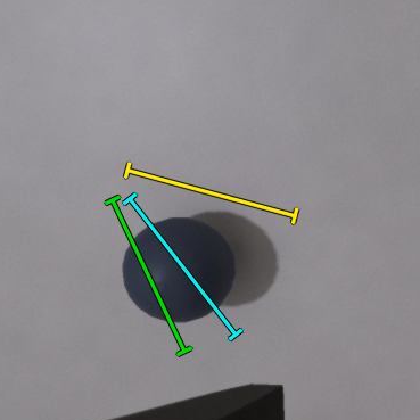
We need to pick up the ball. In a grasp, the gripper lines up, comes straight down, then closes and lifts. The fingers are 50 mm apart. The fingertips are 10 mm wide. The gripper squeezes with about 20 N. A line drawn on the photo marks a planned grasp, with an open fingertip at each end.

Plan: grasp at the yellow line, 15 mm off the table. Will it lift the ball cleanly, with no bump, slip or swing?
No
